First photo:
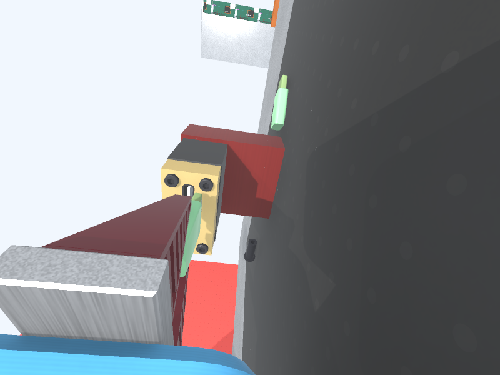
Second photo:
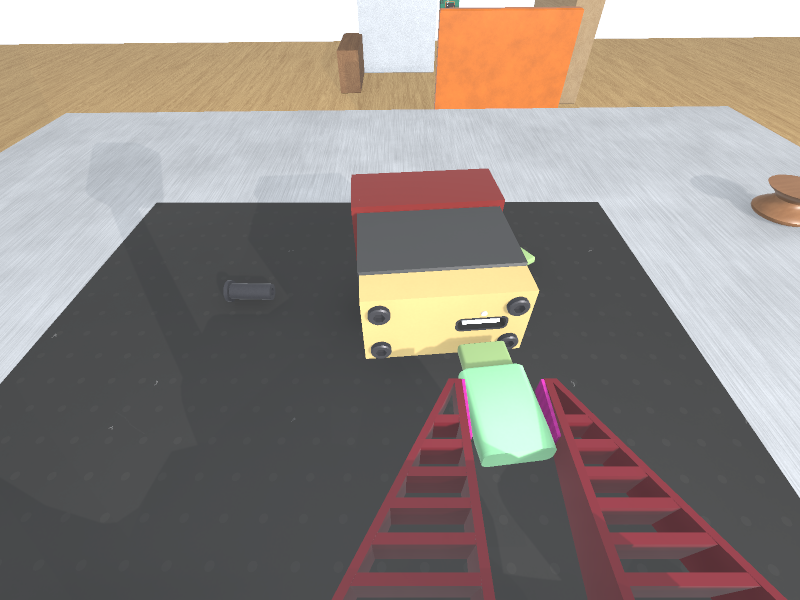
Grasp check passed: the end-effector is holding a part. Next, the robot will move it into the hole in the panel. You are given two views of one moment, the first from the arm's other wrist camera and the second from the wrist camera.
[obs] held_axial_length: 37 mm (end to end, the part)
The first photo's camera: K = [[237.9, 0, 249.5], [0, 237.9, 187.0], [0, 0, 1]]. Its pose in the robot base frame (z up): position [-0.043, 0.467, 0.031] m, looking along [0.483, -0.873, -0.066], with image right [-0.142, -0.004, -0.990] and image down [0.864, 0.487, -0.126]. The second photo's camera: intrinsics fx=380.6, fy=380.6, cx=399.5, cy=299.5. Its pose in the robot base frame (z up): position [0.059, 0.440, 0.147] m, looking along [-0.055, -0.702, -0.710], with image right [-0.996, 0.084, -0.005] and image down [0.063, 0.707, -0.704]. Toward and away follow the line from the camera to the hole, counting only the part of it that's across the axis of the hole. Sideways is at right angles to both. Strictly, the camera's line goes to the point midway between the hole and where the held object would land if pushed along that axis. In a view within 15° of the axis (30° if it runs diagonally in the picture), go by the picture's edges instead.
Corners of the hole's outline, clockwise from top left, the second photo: x=458, y=320, x=507, y=317, x=504, y=326, x=456, y=330
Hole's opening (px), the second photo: x=481, y=323
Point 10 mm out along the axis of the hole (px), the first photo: x=183, y=209
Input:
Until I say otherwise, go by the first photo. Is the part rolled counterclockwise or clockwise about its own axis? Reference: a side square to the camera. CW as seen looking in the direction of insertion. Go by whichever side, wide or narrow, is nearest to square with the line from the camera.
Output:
Counterclockwise
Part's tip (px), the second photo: x=480, y=346
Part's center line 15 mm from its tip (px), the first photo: x=190, y=223
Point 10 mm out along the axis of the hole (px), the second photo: x=489, y=348
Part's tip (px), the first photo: x=197, y=206
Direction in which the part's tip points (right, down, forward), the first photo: [0.02, -0.46, 0.89]
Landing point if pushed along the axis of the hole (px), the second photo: x=477, y=335
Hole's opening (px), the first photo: x=188, y=198
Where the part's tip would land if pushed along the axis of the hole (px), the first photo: x=199, y=201
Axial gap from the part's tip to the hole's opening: 0.0045 m
